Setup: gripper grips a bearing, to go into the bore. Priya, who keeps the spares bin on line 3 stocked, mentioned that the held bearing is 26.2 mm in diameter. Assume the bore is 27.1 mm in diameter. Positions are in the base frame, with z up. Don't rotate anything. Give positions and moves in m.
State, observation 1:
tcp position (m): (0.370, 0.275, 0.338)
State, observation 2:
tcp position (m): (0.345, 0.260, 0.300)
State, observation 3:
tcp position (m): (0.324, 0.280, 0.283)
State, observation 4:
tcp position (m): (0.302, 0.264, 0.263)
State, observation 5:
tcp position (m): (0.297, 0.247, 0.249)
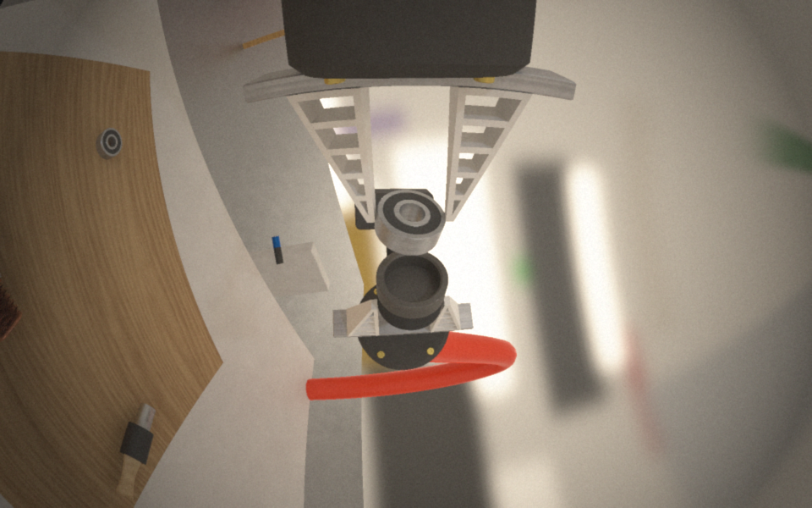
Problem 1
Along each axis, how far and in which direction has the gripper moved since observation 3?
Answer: (-0.027, -0.033, -0.034)
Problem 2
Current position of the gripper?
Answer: (0.297, 0.247, 0.249)
